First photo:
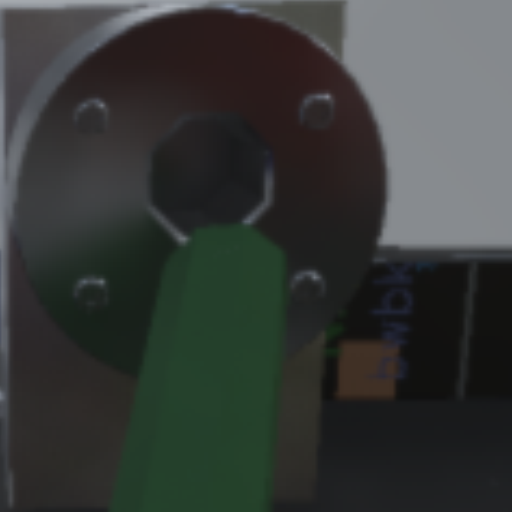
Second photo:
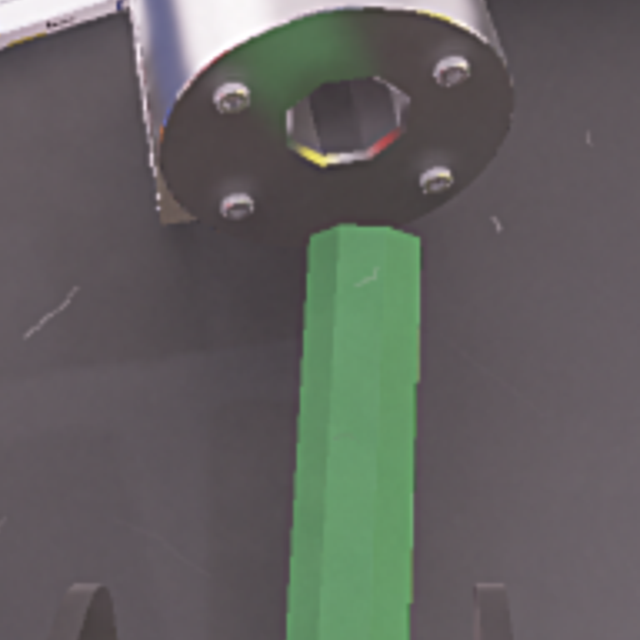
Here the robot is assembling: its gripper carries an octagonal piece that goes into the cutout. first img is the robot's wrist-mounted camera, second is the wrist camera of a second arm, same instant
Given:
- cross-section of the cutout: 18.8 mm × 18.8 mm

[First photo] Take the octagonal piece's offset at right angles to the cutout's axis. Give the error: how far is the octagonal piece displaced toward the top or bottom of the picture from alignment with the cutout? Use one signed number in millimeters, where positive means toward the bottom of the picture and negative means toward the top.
+13.7 mm
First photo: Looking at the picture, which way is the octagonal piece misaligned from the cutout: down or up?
Down
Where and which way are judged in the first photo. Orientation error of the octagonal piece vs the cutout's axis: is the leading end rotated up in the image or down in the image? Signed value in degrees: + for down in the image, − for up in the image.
-17
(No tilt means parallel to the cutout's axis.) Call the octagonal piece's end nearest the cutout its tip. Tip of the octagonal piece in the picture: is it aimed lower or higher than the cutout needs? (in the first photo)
higher
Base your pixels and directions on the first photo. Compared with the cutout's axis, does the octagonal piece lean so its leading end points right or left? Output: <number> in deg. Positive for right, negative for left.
12
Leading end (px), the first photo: (226, 280)
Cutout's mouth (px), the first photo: (209, 178)
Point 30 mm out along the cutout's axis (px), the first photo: (243, 202)
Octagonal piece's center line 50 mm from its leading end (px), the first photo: (200, 452)
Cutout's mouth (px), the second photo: (347, 122)
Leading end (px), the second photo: (366, 245)
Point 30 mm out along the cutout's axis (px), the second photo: (385, 267)
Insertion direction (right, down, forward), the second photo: [-0.20, -0.80, 0.56]
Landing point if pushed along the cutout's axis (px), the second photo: (348, 173)
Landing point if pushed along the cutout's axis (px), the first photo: (209, 263)
